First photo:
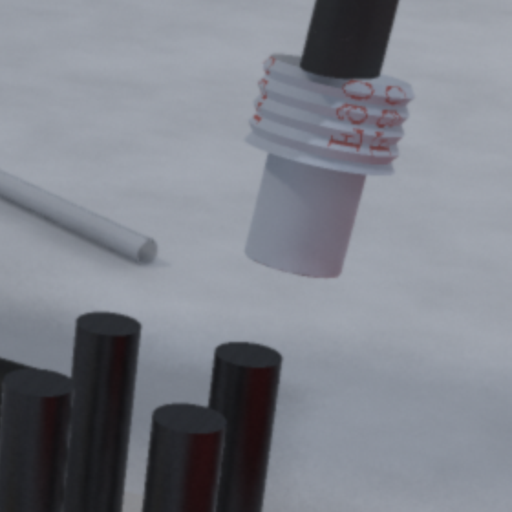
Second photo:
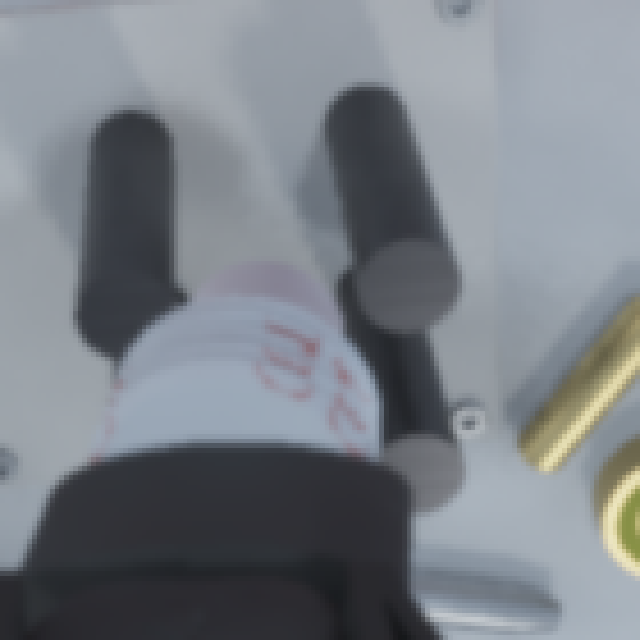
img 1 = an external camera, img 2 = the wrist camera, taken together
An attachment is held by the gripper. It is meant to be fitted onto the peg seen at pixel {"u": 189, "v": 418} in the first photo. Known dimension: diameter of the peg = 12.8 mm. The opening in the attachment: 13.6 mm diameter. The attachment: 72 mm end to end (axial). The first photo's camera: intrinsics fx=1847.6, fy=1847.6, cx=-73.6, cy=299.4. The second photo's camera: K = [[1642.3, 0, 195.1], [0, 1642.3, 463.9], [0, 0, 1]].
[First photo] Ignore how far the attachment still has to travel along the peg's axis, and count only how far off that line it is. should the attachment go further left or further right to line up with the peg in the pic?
further left

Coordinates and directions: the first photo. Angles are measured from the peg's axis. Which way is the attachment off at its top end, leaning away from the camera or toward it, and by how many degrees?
Away from the camera, 7°

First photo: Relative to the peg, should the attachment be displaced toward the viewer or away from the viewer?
Toward the viewer

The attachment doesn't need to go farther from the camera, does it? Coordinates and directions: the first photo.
No, it doesn't.

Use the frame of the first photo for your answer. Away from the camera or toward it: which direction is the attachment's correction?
Toward the camera.

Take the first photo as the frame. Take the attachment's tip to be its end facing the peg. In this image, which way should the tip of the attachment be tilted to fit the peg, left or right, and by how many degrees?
Right, 6 degrees

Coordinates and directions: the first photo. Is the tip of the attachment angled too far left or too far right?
Too far left
